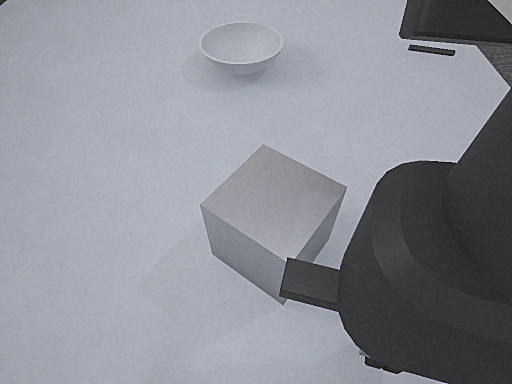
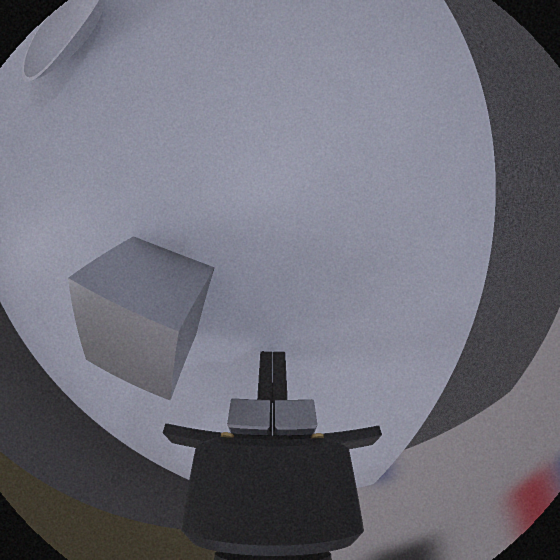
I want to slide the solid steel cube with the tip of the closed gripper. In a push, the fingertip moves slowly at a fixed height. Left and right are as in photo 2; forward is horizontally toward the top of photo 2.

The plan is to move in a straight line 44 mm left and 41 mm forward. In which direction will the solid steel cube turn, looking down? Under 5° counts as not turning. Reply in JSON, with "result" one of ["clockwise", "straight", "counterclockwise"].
{"result": "counterclockwise"}

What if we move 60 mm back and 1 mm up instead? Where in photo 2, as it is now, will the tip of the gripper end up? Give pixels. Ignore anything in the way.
[274, 408]

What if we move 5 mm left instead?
[264, 358]
